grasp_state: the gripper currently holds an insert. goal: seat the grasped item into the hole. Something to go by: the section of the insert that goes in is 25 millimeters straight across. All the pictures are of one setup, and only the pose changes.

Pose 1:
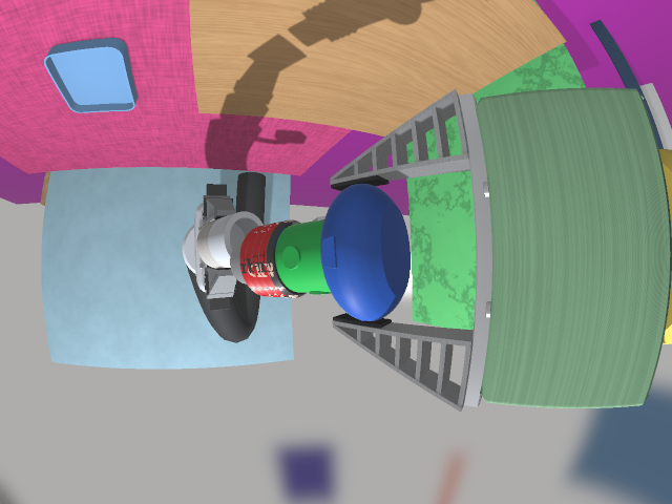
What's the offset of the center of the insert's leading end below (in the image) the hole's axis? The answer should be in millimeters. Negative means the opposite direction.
14.3
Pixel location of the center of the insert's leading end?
[246, 262]
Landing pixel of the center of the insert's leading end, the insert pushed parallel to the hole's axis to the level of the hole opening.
[239, 263]
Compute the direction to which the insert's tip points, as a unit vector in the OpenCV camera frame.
[-0.85, 0.08, 0.52]

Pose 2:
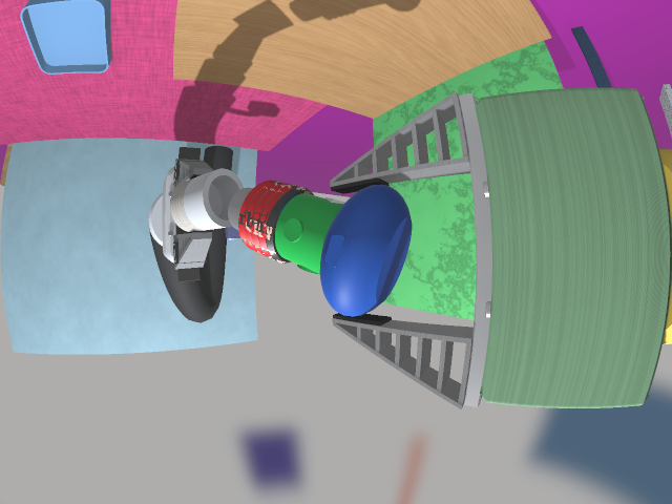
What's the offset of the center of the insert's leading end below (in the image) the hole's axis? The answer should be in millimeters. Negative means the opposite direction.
8.5
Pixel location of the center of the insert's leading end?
[244, 208]
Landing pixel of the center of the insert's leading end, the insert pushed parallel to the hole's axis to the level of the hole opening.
[232, 210]
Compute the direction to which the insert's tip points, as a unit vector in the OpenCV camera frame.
[-0.84, -0.31, 0.43]

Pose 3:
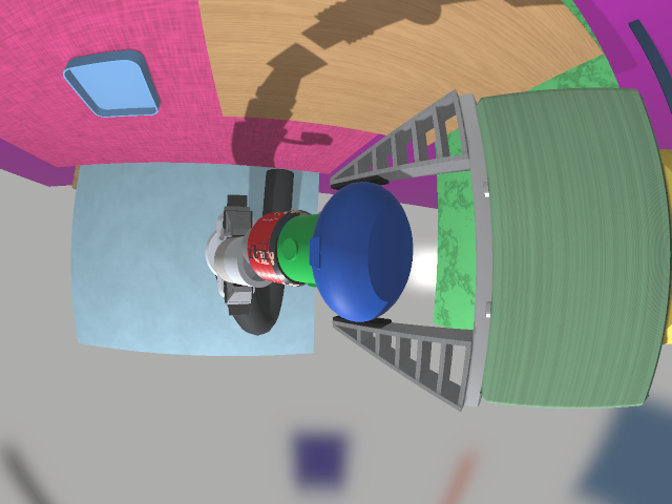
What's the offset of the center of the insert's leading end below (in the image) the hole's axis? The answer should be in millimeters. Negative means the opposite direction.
-9.5
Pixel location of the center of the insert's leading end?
[258, 246]
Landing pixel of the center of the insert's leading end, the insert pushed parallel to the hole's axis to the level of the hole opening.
[249, 246]
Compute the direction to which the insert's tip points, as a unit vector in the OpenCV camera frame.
[-0.77, -0.05, 0.64]

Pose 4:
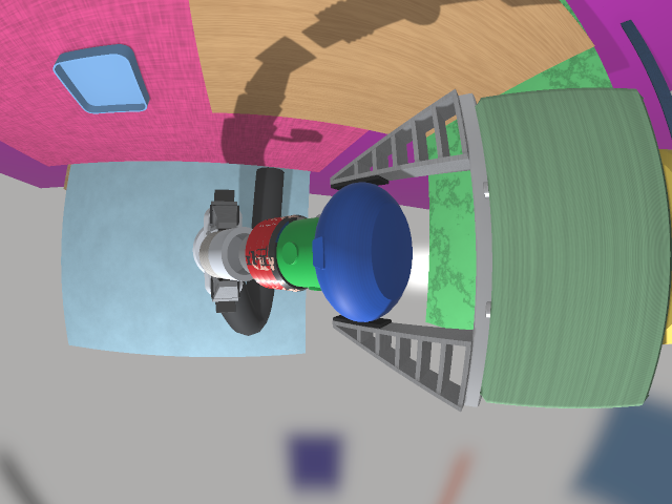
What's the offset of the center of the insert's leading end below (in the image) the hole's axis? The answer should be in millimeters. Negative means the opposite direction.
0.0
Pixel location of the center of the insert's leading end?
[255, 253]
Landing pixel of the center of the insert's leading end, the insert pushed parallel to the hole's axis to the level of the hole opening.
[245, 254]
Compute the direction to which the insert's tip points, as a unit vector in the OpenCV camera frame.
[-0.79, 0.01, 0.61]

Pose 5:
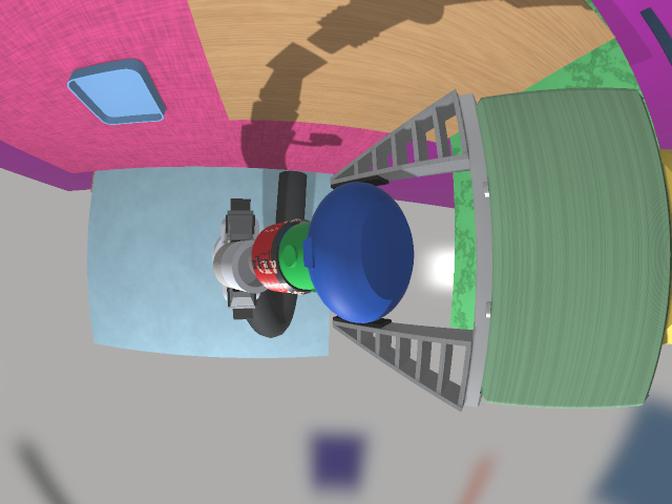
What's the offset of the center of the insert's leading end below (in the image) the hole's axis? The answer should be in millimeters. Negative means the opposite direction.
-5.1
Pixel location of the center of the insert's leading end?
[264, 258]
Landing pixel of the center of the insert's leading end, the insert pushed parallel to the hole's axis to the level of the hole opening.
[257, 258]
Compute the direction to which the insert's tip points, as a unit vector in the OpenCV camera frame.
[-0.72, 0.05, 0.70]

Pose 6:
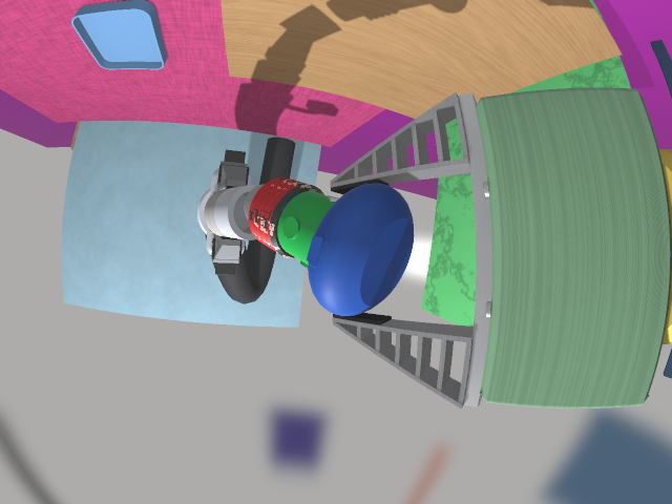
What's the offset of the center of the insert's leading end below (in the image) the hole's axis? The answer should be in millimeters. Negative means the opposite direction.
-5.1
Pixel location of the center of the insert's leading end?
[261, 204]
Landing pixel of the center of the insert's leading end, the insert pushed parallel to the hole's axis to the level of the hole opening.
[252, 204]
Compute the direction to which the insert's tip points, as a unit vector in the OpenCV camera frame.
[-0.73, -0.37, 0.58]

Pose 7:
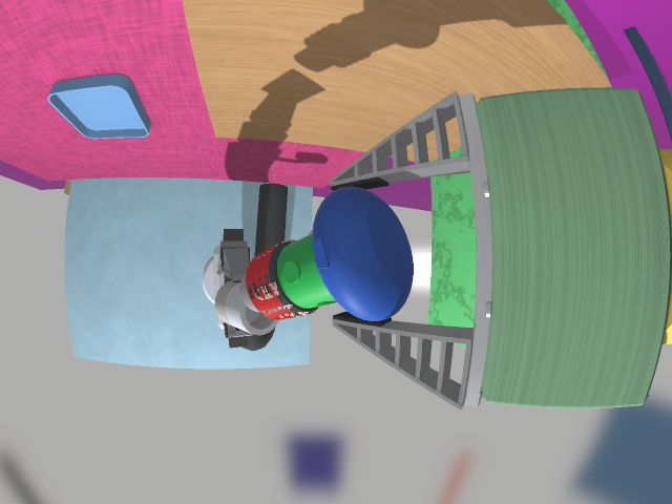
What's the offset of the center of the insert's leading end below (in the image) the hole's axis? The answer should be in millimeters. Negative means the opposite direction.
-10.5
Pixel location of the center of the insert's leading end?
[256, 291]
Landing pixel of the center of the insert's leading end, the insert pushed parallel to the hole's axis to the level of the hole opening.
[246, 289]
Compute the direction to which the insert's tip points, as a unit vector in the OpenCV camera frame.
[-0.77, 0.30, 0.56]

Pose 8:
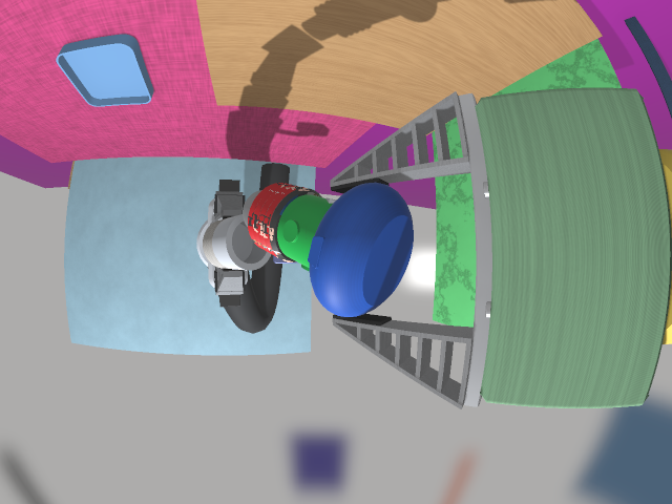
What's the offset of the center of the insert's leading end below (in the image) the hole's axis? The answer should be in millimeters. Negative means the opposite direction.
-17.8
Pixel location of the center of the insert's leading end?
[259, 210]
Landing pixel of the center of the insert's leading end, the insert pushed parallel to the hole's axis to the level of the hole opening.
[254, 211]
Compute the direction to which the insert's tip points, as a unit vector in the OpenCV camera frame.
[-0.74, -0.32, 0.59]
